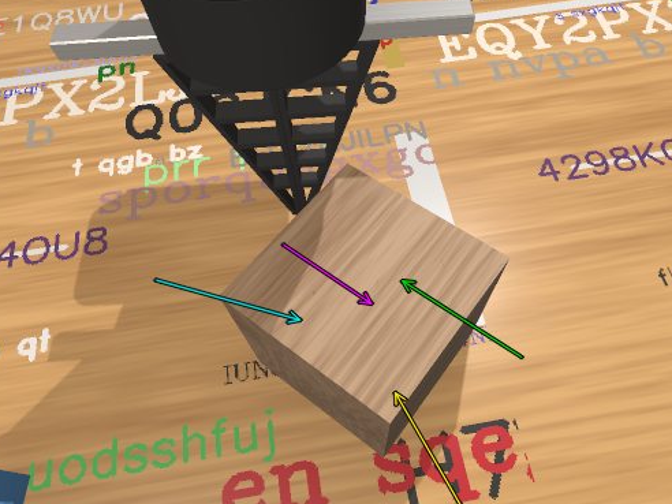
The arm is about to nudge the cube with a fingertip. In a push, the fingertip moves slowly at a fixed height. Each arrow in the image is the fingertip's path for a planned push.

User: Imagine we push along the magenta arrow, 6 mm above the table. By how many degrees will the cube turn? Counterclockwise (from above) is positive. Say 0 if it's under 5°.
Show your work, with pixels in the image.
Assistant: The push goes from (283, 244) to (371, 303).
In the image, it goes mostly right.
The center of mass is at (366, 318). Projected to the push's height, it's at (366, 343).
The push's line passes above the center of mass.
Pushing right, above the center of mass, turns it clockwise.
Answer: -40
